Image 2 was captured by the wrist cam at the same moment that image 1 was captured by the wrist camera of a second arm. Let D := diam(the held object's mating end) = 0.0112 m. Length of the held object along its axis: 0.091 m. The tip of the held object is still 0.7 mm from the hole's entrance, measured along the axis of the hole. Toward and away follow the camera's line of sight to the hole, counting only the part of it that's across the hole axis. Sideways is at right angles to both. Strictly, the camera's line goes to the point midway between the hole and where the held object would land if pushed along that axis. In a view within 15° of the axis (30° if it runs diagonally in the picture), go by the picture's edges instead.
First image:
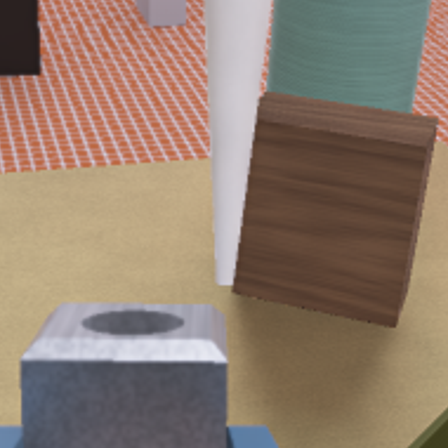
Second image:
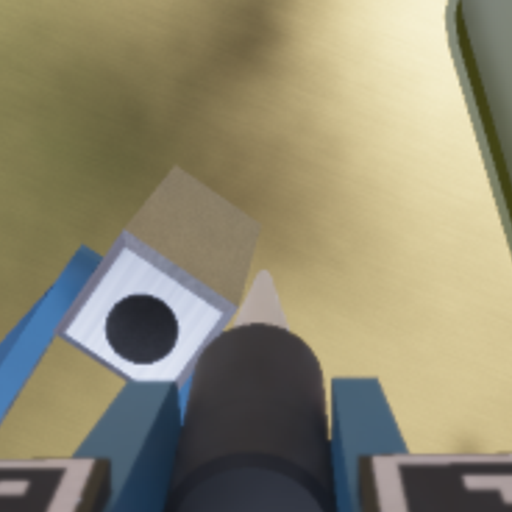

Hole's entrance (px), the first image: (132, 322)
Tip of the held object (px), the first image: (224, 283)
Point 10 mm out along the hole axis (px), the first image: (132, 237)
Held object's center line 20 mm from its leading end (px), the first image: (231, 132)
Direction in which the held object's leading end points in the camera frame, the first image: [-0.03, 0.98, 0.21]
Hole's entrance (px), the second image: (141, 329)
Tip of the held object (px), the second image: (263, 276)
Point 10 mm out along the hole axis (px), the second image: (132, 348)
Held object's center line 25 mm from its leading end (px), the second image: (261, 321)
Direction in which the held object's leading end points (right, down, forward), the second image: [-0.02, -0.21, 0.98]
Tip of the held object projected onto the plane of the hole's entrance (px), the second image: (264, 275)
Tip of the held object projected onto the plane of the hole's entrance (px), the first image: (224, 289)
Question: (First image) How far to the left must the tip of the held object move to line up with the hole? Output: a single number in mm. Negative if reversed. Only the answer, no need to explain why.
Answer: 11.5
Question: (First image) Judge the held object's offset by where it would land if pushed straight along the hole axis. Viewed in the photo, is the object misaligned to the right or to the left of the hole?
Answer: Right
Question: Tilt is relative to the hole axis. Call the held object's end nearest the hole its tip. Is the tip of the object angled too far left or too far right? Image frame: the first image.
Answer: Too far left
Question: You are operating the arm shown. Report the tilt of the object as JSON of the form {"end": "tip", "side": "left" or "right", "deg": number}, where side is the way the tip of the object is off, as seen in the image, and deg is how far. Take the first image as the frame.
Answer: {"end": "tip", "side": "left", "deg": 2}
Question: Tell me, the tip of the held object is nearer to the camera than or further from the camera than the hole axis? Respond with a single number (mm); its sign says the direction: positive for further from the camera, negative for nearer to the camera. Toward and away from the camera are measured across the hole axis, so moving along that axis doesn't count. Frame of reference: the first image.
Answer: 18.6
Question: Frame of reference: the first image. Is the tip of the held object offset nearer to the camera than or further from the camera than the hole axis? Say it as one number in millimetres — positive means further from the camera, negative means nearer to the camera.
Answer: 18.6
